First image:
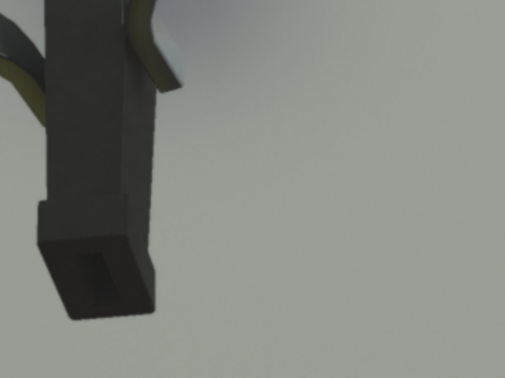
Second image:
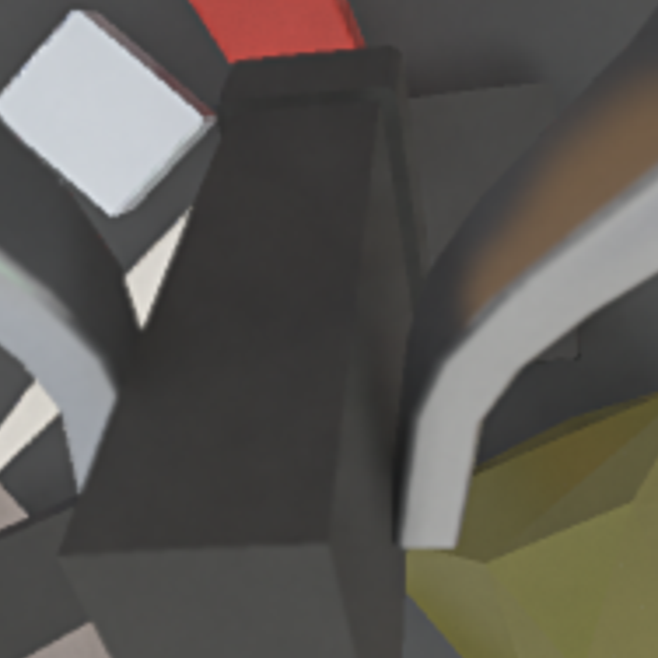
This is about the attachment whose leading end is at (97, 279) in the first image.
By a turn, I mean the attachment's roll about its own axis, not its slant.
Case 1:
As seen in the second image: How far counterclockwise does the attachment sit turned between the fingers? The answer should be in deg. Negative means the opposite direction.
11
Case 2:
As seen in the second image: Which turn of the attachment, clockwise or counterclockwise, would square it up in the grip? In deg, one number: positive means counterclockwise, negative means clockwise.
-11
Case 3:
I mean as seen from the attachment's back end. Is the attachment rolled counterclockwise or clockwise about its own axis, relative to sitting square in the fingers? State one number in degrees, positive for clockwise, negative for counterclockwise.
-11
